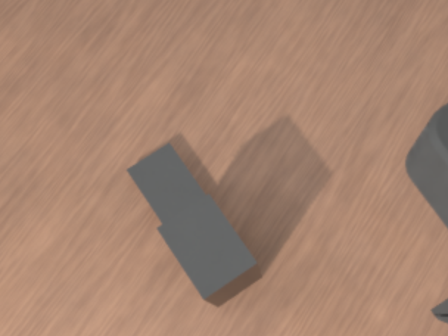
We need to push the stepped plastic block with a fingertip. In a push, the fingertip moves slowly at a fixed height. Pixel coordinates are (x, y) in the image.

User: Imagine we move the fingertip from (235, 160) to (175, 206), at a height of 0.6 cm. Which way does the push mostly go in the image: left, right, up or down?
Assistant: left

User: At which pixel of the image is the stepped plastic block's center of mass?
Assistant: (206, 243)

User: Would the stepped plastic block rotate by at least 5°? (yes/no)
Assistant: yes
